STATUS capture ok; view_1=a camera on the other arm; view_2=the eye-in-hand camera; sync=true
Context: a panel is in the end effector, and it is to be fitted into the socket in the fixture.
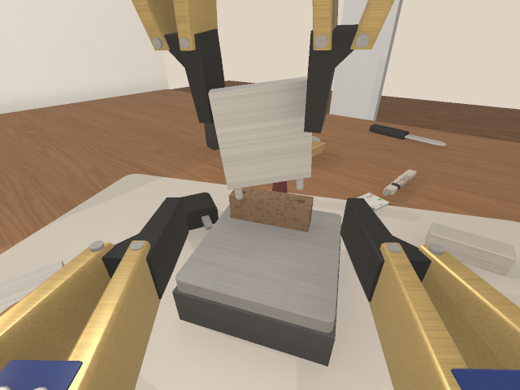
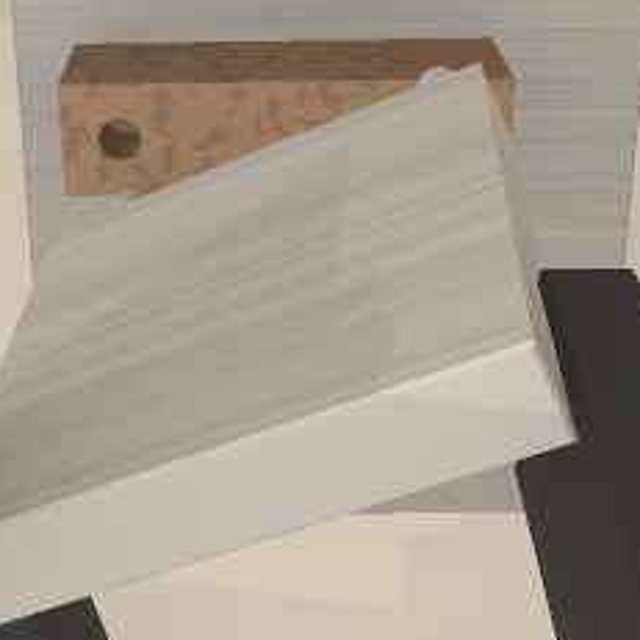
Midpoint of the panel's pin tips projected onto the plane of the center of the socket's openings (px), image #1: (269, 196)
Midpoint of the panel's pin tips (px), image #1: (269, 193)
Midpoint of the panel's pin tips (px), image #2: (280, 147)
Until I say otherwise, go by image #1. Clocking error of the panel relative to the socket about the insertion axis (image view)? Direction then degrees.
CCW 24.3 deg
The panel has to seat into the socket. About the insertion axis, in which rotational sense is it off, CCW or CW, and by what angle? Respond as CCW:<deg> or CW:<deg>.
CCW:24.3
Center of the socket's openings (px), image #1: (270, 196)
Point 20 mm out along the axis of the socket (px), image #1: (271, 169)
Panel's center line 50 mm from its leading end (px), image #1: (263, 119)
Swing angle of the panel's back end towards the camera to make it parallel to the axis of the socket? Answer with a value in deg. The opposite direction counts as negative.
-3.8
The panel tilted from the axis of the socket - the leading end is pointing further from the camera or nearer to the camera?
Further
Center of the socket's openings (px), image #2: (285, 138)
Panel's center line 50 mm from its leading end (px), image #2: (252, 373)
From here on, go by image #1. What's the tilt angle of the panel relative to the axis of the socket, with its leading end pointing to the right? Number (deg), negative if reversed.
5.1
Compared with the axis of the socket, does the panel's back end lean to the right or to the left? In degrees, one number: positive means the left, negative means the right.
5.1
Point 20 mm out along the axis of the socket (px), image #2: (289, 198)
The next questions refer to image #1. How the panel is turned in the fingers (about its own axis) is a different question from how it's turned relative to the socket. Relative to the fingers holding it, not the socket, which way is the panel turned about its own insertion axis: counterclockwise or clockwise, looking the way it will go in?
Counterclockwise
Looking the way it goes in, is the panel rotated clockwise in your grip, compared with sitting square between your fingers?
No
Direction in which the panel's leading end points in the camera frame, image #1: [0.10, 0.82, 0.56]
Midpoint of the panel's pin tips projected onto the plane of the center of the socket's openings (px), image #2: (280, 141)
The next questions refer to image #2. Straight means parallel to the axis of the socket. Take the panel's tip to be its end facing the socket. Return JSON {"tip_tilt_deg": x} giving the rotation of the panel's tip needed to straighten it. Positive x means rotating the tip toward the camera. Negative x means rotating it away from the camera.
{"tip_tilt_deg": -4.7}
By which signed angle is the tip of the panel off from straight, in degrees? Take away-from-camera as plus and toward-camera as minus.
-4.7°
